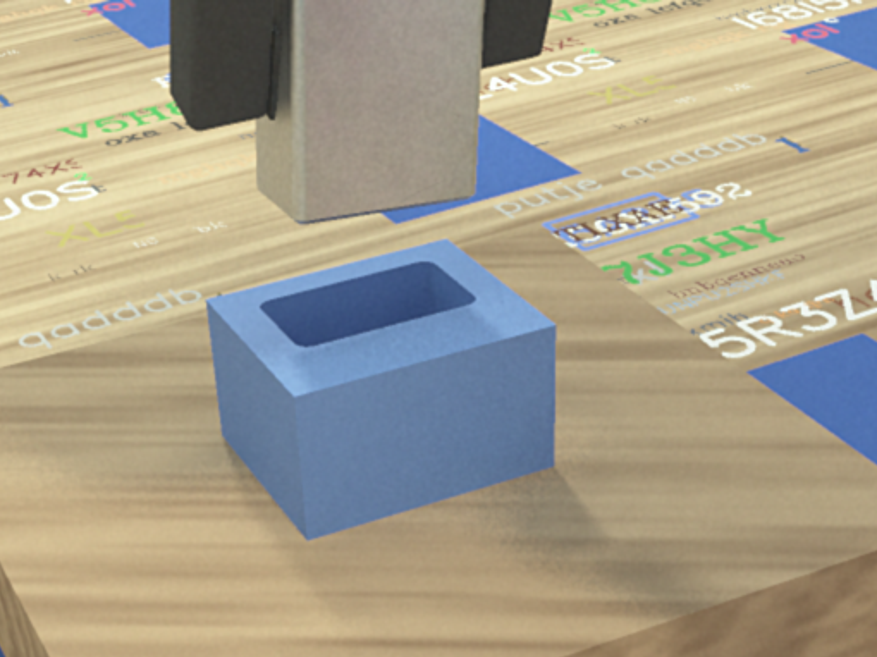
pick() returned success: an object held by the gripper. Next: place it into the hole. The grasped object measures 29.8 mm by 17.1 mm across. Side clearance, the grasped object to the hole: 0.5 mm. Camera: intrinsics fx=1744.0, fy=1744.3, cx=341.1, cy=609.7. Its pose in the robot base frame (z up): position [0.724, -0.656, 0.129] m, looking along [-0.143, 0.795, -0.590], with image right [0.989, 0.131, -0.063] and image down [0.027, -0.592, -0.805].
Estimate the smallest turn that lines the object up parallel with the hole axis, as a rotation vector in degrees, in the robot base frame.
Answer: [4, -3, 0]

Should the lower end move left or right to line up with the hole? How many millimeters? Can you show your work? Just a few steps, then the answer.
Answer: Lower end at (365, 195), hole at (367, 302)
Gap along the axis ≈ 18.0 mm
Pushed straight in, it lands at (372, 304)
Its miss has a component of 4.5 px right
Scale that way ≈ 6.37 px/mm
Offset = 4.5 / 6.37 = 0.7 mm
=> Left, 0.7 mm

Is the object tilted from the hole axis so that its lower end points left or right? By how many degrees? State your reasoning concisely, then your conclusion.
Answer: Lower end at (365, 195)
20 mm back along its center line: (367, 61)
If it were straight, that would be at (358, 64)
The difference has a component of 9.2 px right
At about 6.93 px/mm, that's 9.2 / 6.93 = 1.3 mm
Its tail end leans asin(1.3 / 20) = 4° that way, so its lower end points left
=> Left, 4 degrees

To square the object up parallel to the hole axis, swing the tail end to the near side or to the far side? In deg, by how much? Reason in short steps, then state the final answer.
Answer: If it were straight, the object would be seen about 67° from end-on
It's seen about 71° from end-on
Its tail end leans 71 - 67 = 4° to the far side, so its lower end points to the near side
=> Near side, 4 degrees

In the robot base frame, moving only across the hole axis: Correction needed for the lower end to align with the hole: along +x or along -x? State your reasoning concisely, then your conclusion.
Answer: Move right ≈ -0.7 mm, along [0.99, 0.14, 0.00]
Move to the far side ≈ 0.7 mm, along [-0.14, 0.99, 0.00]
x: -0.7 × 0.99 + 0.7 × -0.14 = -0.8 mm
=> -x

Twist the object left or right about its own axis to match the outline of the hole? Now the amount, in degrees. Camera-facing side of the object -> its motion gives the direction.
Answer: 0 degrees

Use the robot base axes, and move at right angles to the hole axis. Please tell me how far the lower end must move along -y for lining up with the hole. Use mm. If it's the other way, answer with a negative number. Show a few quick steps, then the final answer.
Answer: Move right ≈ -0.7 mm, along [0.99, 0.14, 0.00]
Move to the far side ≈ 0.7 mm, along [-0.14, 0.99, 0.00]
y: -0.7 × 0.14 + 0.7 × 0.99 = 0.6 mm
=> -0.6

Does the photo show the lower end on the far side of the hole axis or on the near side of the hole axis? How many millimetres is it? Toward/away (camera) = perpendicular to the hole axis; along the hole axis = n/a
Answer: Near side, 0.7 mm

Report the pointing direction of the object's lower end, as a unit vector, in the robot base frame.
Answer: [-0.06, -0.07, -1.00]

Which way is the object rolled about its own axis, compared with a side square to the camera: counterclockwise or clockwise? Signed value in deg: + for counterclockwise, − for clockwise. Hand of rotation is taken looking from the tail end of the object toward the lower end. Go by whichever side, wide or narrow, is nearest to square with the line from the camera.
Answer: +25

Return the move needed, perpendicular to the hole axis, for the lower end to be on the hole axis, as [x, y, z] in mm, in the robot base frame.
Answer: [-0.8, 0.6, 0.0]

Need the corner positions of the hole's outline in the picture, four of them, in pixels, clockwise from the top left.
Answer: (255, 303), (429, 258), (481, 301), (300, 349)

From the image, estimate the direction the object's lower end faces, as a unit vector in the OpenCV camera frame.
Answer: [0.00, 0.84, 0.54]

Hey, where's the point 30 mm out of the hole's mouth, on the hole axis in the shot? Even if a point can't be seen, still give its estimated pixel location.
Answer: (356, 117)
